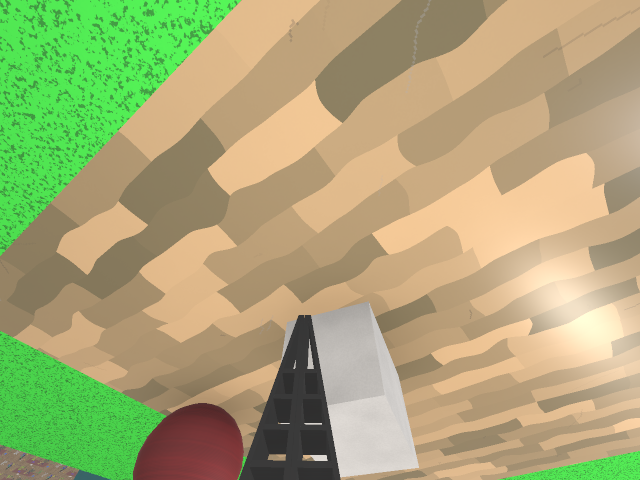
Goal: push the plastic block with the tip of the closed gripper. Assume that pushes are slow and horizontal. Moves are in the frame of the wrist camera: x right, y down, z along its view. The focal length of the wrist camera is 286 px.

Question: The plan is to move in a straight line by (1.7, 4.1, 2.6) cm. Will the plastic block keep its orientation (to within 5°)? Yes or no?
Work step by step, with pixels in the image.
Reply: The push goes from (305, 324) to (338, 384).
In the image, it goes mostly down.
The center of mass is at (349, 391). Projected to the push's height, it's at (350, 399).
The push's line passes through the center of mass.
Pushing down, through the center of mass, slides it with almost no turn.
Answer: Yes

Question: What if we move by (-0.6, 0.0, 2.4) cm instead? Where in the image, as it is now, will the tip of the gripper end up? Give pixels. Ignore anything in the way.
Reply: (296, 311)

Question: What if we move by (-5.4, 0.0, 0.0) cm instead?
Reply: (186, 324)

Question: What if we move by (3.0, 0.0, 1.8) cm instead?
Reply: (365, 314)

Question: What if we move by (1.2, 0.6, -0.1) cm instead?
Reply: (332, 338)

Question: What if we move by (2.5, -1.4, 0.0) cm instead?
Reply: (361, 293)

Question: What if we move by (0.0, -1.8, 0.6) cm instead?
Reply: (306, 281)

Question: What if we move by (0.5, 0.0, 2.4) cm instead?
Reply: (317, 310)

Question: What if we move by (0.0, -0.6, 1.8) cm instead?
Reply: (306, 302)
